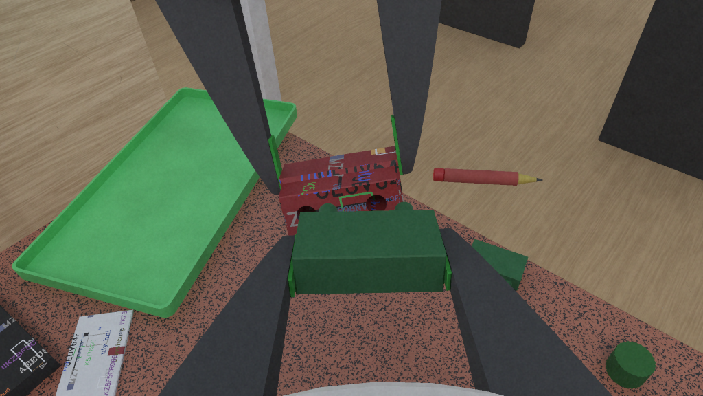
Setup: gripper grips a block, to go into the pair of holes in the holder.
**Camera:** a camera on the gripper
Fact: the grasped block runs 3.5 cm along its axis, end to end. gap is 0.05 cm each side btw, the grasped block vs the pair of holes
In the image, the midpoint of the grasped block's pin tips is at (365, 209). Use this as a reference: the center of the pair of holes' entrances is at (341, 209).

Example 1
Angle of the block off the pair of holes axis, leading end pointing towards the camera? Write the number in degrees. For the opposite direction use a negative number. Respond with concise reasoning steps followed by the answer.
If it were straight, the block would be seen about 27° from end-on
It's seen about 31° from end-on
Its back end leans 31 - 27 = 4° away from the camera, so its leading end points towards the camera
Answer: +4
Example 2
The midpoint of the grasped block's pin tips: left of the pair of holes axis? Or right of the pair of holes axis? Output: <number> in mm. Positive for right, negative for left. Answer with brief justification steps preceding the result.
Leading end at (365, 209), pair of holes at (341, 209)
Gap along the axis ≈ 9.5 mm
Pushed straight in, it lands at (365, 197)
Its miss has a component of 23.9 px right
Scale that way ≈ 2.8 px/mm
Offset = 23.9 / 2.8 = 8.5 mm
Answer: +8.5
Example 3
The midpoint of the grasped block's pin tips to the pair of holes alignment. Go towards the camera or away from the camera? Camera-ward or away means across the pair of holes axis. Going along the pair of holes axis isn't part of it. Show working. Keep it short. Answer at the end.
Leading end at (365, 209), pair of holes at (341, 209)
Gap along the axis ≈ 9.5 mm
Pushed straight in, it lands at (365, 197)
Its miss has a component of 12.2 px towards the camera
Scale that way ≈ 2.52 px/mm
Offset = 12.2 / 2.52 = 4.8 mm
Answer: Away
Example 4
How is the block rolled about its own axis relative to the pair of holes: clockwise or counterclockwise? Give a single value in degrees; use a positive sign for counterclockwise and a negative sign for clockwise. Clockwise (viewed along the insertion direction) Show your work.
Across its leading end, its midline runs from (319, 210) to (412, 208)
Matched to the pair of holes, that would run from (320, 216) to (412, 202)
So it's rolled about 9° clockwise
Answer: -9
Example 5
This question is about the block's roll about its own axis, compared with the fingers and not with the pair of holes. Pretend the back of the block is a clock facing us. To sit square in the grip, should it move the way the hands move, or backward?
It should move backward, 2°.
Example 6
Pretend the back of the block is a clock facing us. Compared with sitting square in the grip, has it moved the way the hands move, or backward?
It has moved the way the hands move, 2°.
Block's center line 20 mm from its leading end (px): (367, 243)
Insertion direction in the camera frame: [0.01, -0.43, 0.90]
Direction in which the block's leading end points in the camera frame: [0.00, -0.49, 0.87]
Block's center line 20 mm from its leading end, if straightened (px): (367, 239)
